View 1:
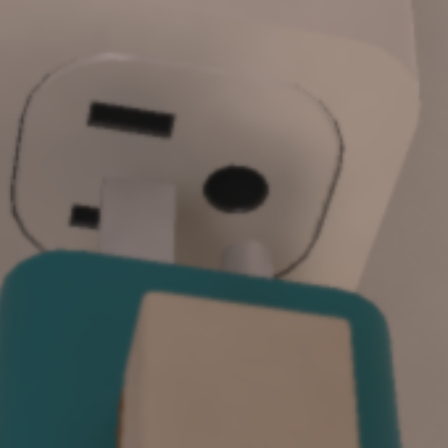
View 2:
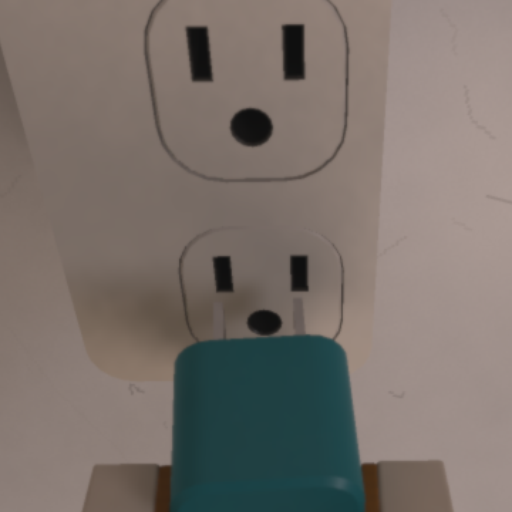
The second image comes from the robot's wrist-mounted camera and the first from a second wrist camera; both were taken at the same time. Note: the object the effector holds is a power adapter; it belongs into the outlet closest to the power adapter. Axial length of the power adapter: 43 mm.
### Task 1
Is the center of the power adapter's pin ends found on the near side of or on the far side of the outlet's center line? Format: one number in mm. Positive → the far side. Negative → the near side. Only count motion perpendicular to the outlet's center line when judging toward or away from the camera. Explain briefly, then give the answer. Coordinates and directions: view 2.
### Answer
View 2: tip at [260, 336], outlet at [262, 297]
View 1: tip at [182, 247], outlet at [174, 180]
Let g be the gap along the axis, d the offset away from view 2's camera, and s the offset to the right in view 2
s ≈ -0.1 mm
In view 2 it looks 6.3 mm out along the axis: 0.66 g + 0.75 d = 6.3
In view 1 it looks 0.9 mm across the axis (right is positive): 0.97 d + 0.23 s = 0.9
Solving: g = 8.5 mm, d = 1.0 mm
So: 1.0
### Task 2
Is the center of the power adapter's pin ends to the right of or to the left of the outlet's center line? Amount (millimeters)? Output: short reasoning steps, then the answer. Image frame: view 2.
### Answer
Tip at [260, 336], outlet at [262, 297]
Gap along the axis ≈ 8.4 mm
Pushed straight in, it lands at [261, 301]
Its miss has a component of 0.9 px left
Scale that way ≈ 5.83 px/mm
Offset = 0.9 / 5.83 = 0.2 mm
So: Left, 0.2 mm
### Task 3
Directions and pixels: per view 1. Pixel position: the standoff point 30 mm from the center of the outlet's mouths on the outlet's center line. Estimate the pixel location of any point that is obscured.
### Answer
[166, 426]
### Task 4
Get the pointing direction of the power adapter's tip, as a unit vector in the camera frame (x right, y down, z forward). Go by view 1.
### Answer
[-0.01, -0.76, 0.65]
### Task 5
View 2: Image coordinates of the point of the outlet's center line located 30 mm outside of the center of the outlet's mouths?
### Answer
[257, 431]
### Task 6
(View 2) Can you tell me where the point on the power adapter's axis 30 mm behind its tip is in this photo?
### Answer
[267, 478]
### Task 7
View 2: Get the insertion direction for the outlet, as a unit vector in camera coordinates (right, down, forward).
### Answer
[0.00, -0.80, 0.61]
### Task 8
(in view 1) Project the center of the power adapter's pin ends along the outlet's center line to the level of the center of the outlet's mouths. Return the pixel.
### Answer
[184, 183]
